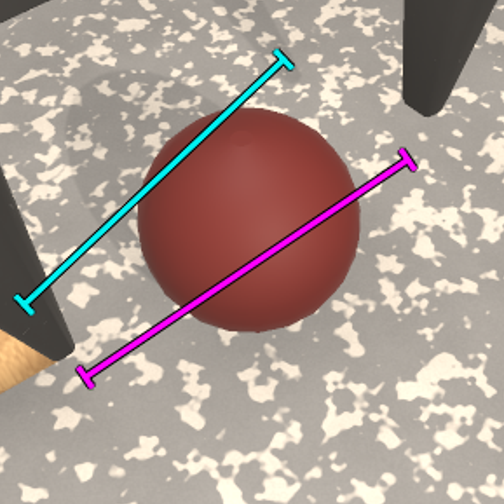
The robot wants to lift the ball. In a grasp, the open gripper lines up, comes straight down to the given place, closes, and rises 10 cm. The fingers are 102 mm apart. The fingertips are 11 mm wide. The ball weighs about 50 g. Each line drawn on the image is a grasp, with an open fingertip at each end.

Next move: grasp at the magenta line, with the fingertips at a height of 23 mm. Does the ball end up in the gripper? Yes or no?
Yes
